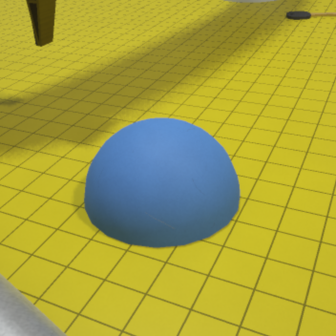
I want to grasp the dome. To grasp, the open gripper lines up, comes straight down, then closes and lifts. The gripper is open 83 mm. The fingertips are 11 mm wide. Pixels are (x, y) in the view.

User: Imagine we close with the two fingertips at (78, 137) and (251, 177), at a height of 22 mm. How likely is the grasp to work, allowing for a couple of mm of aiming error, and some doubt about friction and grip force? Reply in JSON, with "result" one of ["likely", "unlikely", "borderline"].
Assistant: {"result": "unlikely"}
